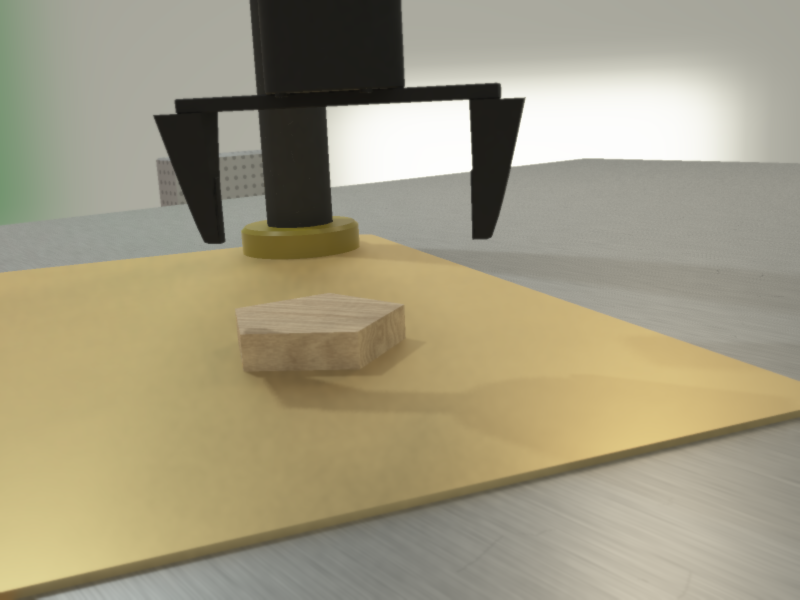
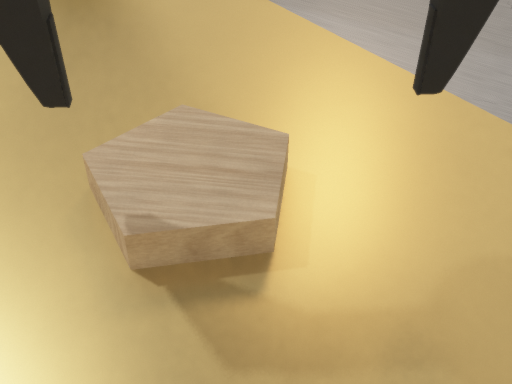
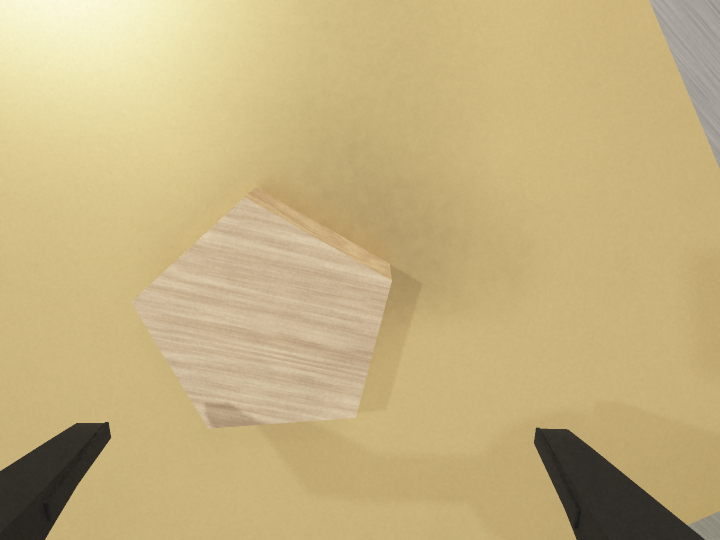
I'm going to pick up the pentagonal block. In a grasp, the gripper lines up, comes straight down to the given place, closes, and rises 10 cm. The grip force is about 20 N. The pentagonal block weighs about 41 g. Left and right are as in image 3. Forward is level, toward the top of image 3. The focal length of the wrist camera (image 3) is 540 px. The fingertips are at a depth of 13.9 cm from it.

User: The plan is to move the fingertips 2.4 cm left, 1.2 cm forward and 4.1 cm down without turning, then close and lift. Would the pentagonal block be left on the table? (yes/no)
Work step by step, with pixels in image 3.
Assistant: Open fingertips: (86, 319) and (426, 323)
Their height above the table: 1.0 cm
Way in: clear.
The fingers overlap it by 0.6 cm from their tips.
Width at the pads: 7.3 cm
Once gripped, the pads press on it about 20° from head-on.
Weight: about 41 g
Center of mass: (270, 319), 0.2 cm horizontally from the middle of where it's gripped
The pads can hold that.
Answer: no
